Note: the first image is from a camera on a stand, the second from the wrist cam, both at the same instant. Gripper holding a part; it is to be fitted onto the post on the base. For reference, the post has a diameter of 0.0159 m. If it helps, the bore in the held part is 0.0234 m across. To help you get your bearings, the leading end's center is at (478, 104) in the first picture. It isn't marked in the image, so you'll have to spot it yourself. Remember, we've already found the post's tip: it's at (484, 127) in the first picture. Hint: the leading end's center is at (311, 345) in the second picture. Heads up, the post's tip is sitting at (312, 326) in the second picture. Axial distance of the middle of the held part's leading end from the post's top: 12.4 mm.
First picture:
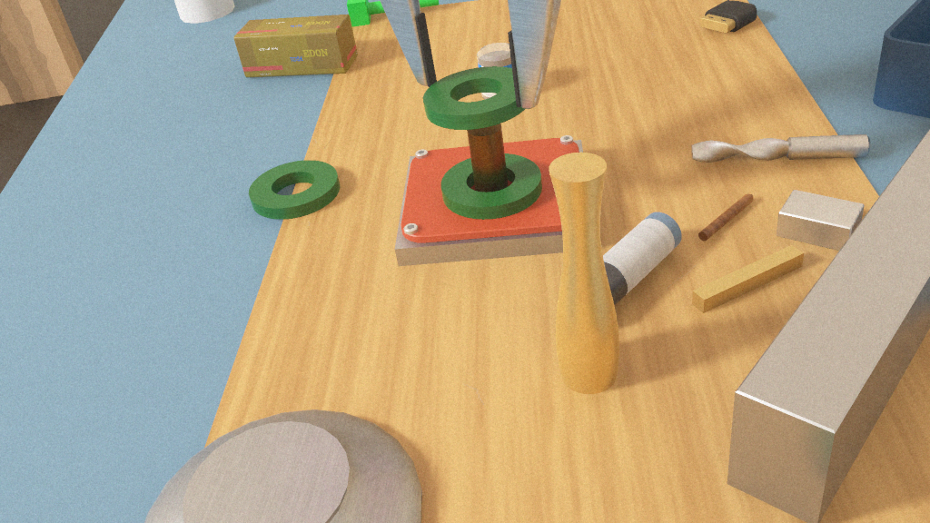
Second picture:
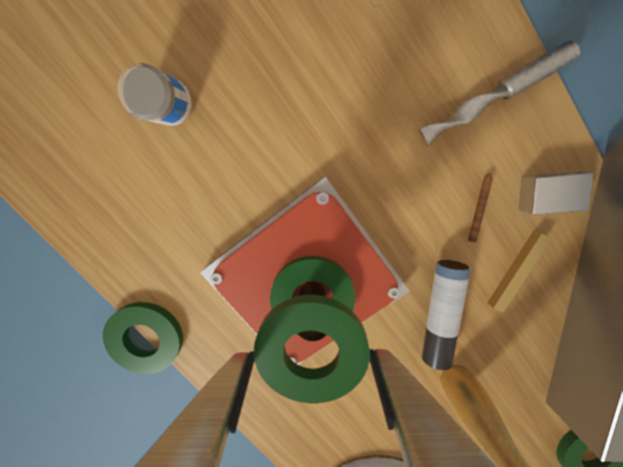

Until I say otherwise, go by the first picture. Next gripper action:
Swing the part's back end 2° right, pivoting on its leading end. Then push it straight on.
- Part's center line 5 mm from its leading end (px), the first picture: (476, 94)
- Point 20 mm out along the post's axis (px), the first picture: (479, 87)
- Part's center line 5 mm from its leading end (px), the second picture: (311, 352)
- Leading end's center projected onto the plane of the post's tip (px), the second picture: (311, 329)
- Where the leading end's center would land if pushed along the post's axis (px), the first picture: (481, 128)
